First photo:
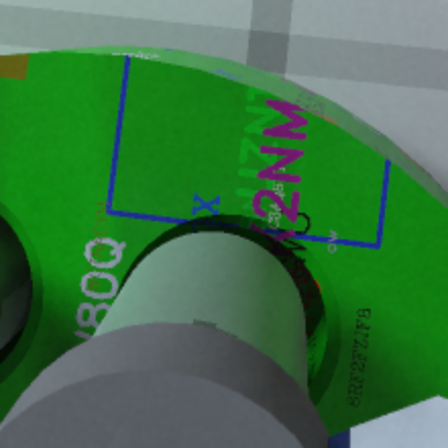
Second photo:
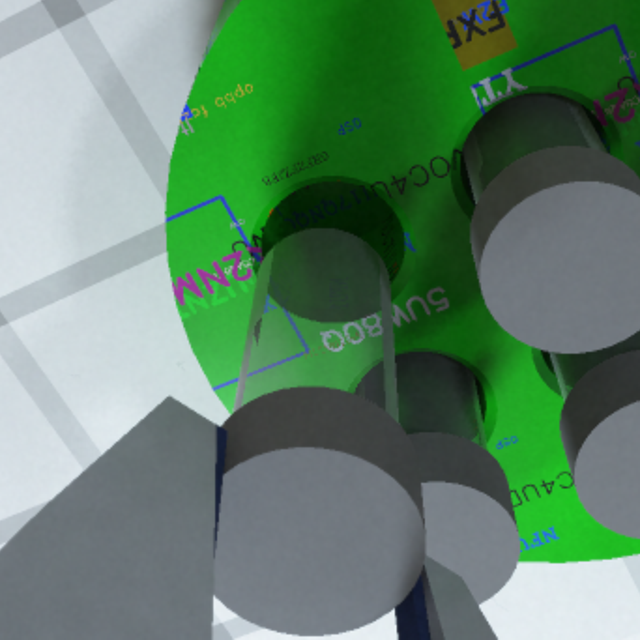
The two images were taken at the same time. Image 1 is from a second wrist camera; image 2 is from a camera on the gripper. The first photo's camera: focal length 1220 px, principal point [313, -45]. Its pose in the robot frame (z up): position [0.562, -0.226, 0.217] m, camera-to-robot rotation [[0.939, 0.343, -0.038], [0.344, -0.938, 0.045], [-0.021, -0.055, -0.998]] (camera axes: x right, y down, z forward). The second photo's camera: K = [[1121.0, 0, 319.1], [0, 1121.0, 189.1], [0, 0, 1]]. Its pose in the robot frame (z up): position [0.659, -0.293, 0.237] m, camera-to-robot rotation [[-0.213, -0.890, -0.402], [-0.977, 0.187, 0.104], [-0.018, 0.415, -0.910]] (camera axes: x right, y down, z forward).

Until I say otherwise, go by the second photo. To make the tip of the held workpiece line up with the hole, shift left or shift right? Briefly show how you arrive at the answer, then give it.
Tip at [323, 286], hole at [333, 251]
Gap along the axis ≈ 9.0 mm
Pushed straight in, it lands at [323, 263]
Its miss has a component of 8.9 px left
Scale that way ≈ 5.22 px/mm
Offset = 8.9 / 5.22 = 1.7 mm
So: right
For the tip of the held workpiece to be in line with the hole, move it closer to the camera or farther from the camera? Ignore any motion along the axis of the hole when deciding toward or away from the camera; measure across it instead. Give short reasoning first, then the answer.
The second photo: tip at [323, 286], hole at [333, 251]
The first photo: tip at [210, 326], hole at [225, 331]
Let g be the gap along the axis, d the offset away from the second photo's camera, and s the offset to the right in the second photo
s ≈ -1.7 mm
In the second photo it looks 6.4 mm out along the axis: 0.46 g + 0.89 d + 0.01 s = 6.4
In the first photo it looks -2.1 mm across the axis (right is positive): -0.97 d - 0.23 s = -2.1
Solving: g = 9.0 mm, d = 2.6 mm
So: closer
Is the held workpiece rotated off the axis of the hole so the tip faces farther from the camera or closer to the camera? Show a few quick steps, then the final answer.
If it were straight, the held workpiece would be seen about 29° from end-on
It's seen about 27° from end-on
Its back end leans 29 - 27 = 2° closer to the camera, so its tip points farther from the camera
So: farther
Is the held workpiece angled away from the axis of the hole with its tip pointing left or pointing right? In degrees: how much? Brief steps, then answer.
Tip at [323, 286]
50 mm back along its center line: [313, 447]
If it were straight, that would be at [318, 457]
The difference has a component of 4.3 px left
At about 6.94 px/mm, that's 4.3 / 6.94 = 0.6 mm
Its back end leans asin(0.6 / 50) = 1° that way, so its tip points right
So: right, 1°
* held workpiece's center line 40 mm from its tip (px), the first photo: [182, 432]
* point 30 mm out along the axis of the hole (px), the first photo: [201, 398]
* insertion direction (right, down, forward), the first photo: [0.02, 0.06, 1.00]
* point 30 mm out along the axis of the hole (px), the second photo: [331, 335]
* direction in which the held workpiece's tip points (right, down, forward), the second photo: [0.03, -0.38, 0.92]
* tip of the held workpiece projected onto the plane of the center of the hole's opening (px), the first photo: [217, 310]
